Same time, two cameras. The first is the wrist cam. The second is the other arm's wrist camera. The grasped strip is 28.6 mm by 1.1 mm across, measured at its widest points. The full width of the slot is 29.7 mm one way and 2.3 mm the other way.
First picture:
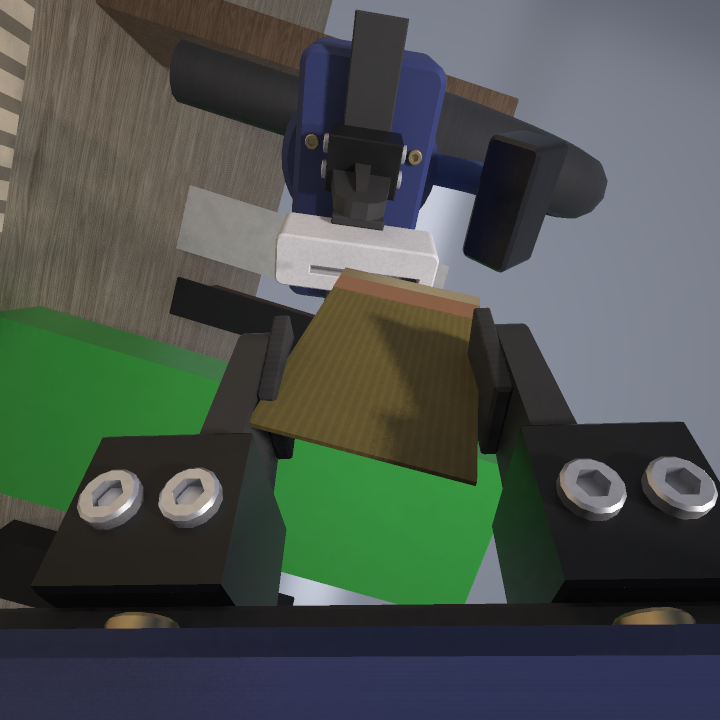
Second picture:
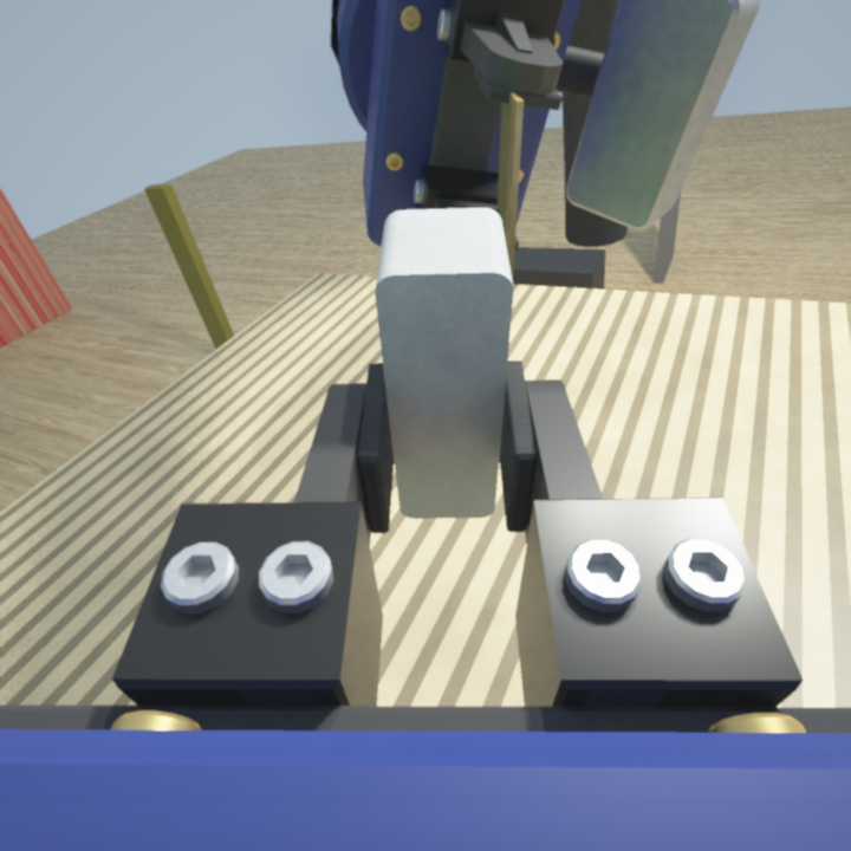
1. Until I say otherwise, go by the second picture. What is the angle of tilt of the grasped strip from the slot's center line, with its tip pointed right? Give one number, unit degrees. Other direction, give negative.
-1
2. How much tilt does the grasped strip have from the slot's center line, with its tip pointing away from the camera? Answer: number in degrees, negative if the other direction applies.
-12
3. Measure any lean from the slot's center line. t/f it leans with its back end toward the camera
false
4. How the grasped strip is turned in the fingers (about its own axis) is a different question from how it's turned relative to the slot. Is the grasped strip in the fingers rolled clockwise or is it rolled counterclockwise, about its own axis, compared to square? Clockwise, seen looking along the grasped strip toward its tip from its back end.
clockwise
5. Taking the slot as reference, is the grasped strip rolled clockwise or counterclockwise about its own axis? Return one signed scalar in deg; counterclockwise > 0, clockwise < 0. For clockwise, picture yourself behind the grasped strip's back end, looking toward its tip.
0
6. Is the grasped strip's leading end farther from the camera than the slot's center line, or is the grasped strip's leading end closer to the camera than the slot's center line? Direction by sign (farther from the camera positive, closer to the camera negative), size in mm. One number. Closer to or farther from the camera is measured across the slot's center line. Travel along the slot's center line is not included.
-6.4
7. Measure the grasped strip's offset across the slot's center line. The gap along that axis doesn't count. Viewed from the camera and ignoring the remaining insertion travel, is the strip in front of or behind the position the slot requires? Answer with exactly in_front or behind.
in_front
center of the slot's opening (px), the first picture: [364, 276]
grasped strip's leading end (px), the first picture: [411, 284]
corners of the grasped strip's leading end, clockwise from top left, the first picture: [346, 267], [479, 297], [478, 302], [345, 272]
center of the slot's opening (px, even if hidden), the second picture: [434, 333]
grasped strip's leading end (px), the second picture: [514, 196]
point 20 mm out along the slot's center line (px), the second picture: [434, 265]
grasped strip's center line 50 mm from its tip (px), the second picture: [501, 153]
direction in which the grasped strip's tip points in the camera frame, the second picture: [-0.07, 0.55, -0.83]
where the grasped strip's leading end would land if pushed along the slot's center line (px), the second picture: [534, 282]
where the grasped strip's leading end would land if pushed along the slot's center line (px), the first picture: [403, 232]
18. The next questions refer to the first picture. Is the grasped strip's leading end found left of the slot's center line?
no
